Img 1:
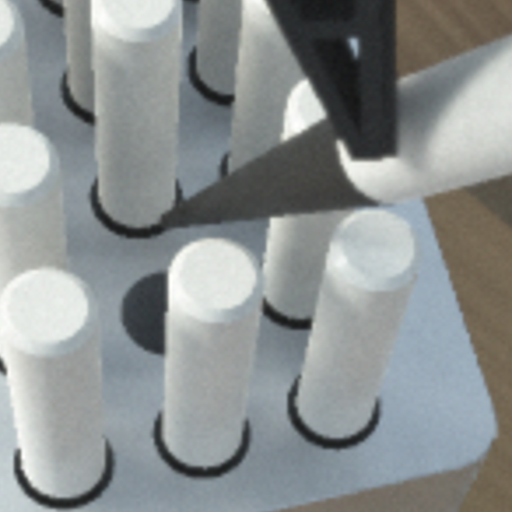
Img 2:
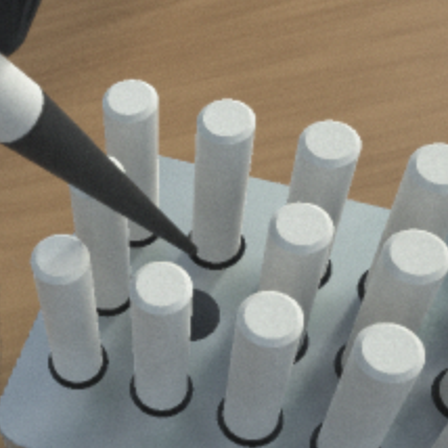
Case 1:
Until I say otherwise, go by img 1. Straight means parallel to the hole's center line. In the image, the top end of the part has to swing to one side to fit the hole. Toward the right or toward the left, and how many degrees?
Toward the left, 20°
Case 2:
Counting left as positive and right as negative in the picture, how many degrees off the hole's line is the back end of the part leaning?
-20°
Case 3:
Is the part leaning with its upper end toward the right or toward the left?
Its upper end is leaning toward the right.
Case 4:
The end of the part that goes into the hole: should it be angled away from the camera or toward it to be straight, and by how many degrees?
Toward the camera, 21°
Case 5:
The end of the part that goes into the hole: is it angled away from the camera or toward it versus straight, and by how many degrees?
Away from the camera, 21°
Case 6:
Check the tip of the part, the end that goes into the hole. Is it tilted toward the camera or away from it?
Away from it
